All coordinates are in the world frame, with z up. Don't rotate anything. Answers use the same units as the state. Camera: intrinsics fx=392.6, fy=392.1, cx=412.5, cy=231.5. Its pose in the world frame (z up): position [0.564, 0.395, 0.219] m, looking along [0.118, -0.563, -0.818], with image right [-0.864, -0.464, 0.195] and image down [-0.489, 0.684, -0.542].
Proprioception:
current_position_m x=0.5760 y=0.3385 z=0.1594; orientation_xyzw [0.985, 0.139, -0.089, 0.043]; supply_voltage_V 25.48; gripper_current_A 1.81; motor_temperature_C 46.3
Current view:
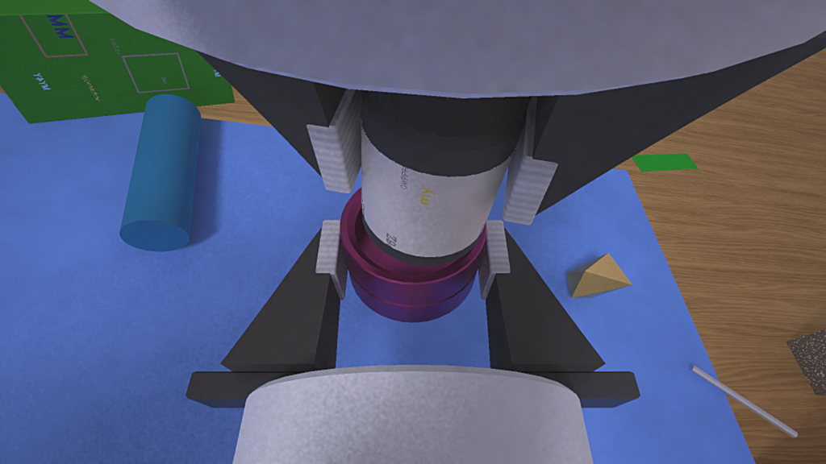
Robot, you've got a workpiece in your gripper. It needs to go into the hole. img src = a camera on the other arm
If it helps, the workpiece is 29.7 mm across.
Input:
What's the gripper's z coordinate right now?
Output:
0.1594 m
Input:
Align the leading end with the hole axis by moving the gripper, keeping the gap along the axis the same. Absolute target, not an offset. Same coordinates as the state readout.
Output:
x=0.5816 y=0.3321 z=0.1584
